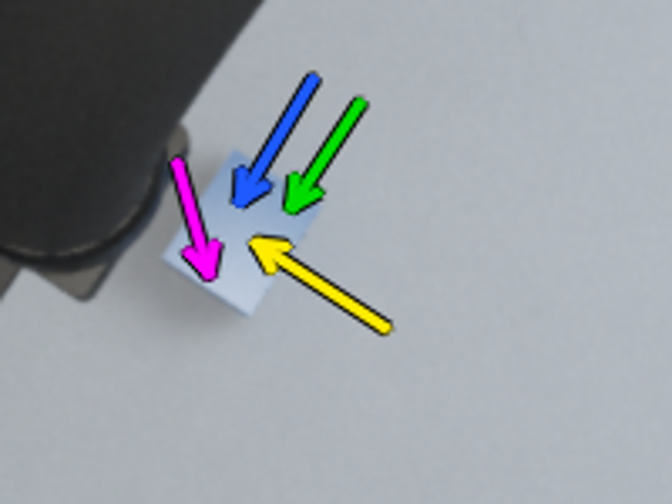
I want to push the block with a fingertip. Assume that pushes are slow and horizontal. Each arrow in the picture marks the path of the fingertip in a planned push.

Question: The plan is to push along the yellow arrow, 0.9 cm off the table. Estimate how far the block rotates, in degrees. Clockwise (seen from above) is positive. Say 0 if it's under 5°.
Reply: 0
